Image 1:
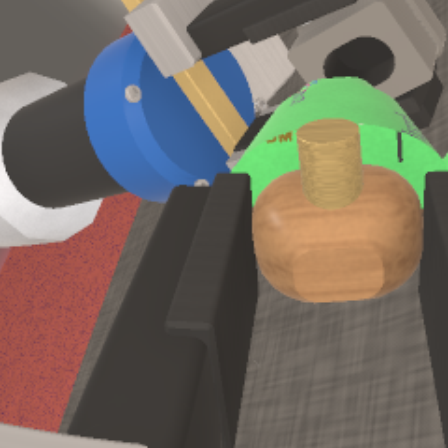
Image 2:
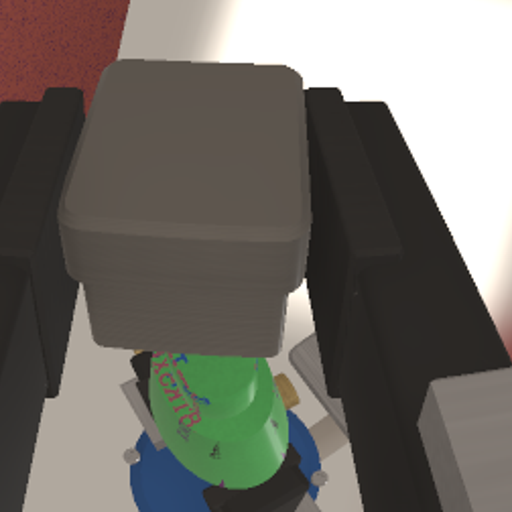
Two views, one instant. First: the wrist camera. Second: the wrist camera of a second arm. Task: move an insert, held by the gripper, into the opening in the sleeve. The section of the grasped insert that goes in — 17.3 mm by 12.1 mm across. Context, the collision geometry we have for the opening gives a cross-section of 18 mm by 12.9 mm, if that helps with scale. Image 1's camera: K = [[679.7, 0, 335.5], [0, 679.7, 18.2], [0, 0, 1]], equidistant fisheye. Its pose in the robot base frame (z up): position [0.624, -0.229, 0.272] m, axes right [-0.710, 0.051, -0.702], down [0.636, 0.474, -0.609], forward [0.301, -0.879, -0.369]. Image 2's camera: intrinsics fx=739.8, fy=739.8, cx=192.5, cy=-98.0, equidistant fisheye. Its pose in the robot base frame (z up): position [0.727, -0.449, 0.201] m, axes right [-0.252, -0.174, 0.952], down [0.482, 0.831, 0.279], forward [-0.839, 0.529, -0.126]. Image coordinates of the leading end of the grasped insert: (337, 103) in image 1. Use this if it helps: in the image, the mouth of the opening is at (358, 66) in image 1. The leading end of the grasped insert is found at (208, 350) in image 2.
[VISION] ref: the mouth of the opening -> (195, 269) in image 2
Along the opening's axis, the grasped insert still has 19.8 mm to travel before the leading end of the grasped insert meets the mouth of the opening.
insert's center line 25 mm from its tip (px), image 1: (337, 156)
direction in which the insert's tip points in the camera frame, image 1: [0.00, -0.25, 0.97]
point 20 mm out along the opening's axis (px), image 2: (196, 351)
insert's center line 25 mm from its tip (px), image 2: (215, 391)
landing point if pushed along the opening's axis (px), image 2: (208, 269)
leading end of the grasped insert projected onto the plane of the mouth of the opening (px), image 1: (355, 59)
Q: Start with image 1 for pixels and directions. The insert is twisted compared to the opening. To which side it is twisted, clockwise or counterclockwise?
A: Clockwise
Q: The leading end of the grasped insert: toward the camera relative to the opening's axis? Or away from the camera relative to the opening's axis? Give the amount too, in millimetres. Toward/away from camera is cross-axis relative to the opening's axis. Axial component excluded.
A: 1.2 mm toward
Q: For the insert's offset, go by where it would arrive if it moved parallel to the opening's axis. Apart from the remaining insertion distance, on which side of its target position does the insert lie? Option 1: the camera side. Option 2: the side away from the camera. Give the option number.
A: 1
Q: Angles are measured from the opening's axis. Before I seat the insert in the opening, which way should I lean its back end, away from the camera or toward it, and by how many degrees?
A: Away from the camera, by 14 degrees.
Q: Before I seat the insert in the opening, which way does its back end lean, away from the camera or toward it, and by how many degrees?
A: Toward the camera, by 14 degrees.
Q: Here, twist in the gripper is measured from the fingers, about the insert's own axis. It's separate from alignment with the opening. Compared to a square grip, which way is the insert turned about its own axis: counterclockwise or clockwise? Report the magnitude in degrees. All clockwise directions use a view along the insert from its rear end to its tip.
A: 4° counterclockwise
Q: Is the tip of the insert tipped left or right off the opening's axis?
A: left
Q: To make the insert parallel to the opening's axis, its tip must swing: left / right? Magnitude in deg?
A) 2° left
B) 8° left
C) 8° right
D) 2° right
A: C
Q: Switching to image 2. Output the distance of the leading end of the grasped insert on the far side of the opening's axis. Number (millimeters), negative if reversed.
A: 0.0
